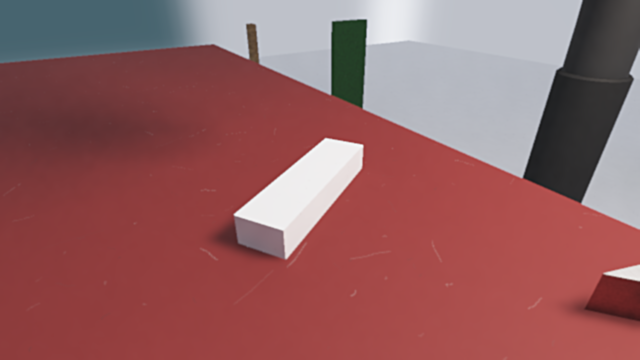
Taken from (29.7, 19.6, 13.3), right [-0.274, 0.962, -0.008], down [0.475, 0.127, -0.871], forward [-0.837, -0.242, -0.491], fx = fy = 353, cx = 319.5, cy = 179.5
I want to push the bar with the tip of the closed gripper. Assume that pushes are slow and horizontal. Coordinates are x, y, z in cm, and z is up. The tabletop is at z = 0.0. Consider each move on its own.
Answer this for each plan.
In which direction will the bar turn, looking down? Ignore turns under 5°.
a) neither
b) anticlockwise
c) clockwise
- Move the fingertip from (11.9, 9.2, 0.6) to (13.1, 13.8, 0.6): b
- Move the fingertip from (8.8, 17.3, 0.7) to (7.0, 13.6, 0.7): b
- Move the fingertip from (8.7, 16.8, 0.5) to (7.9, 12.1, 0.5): b
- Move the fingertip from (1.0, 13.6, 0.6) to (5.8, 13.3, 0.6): a
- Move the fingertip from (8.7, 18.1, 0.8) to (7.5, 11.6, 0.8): b
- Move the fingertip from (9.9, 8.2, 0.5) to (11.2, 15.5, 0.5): b
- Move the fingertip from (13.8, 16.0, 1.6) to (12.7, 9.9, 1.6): c
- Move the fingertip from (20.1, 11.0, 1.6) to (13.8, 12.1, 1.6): a
